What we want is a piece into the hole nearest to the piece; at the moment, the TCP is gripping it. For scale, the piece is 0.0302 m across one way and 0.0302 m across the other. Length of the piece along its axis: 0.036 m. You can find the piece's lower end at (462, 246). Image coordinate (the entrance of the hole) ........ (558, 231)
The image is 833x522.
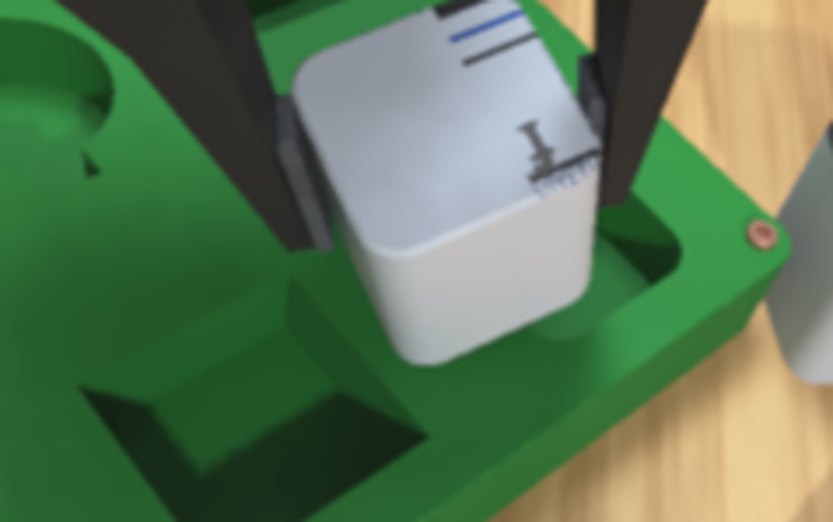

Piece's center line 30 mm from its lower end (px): (446, 140)
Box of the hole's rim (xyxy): [412, 125, 698, 354]
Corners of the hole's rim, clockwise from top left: (412, 206), (564, 125), (698, 255), (551, 354)
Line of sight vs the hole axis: 39.9 deg
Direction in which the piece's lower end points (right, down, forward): [-0.01, 0.43, 0.90]
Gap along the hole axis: 5.0 mm
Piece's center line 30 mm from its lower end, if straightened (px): (499, 104)
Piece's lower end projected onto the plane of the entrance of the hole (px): (457, 266)

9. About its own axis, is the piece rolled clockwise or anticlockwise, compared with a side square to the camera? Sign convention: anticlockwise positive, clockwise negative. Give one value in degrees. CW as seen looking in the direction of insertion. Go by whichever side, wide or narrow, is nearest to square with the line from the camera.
+17.5

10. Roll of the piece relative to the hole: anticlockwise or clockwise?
Clockwise

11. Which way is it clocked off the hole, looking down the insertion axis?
Clockwise

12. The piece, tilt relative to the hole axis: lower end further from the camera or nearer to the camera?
Further

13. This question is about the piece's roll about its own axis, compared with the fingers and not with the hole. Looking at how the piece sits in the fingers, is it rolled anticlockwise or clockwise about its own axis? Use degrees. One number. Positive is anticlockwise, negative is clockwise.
+17.4

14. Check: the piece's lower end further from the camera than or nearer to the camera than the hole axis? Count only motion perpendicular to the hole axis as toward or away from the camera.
Nearer

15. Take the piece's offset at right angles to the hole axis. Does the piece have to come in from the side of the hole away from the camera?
No

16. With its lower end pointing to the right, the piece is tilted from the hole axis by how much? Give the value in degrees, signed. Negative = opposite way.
+8.8
